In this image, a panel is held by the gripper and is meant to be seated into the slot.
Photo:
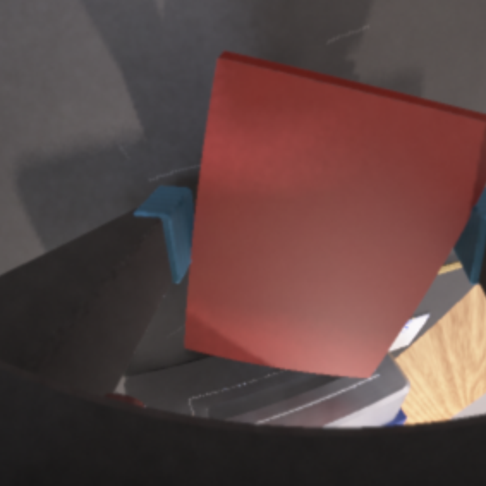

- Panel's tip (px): (278, 361)
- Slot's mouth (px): (284, 391)
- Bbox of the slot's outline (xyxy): [205, 356, 360, 423]
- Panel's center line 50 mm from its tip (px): (317, 258)
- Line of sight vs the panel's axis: 32°
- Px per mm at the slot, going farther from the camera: 2.3
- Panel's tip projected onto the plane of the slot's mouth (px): (285, 395)
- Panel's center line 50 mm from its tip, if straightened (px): (262, 272)
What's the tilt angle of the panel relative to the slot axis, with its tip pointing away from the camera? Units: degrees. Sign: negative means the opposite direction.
-3
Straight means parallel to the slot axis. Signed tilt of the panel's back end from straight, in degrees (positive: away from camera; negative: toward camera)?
+3°
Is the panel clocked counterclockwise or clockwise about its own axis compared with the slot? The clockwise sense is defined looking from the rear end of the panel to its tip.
Clockwise
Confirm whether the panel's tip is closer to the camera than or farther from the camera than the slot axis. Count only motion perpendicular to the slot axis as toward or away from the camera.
Closer
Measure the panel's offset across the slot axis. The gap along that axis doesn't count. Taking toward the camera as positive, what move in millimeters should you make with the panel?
-2 mm
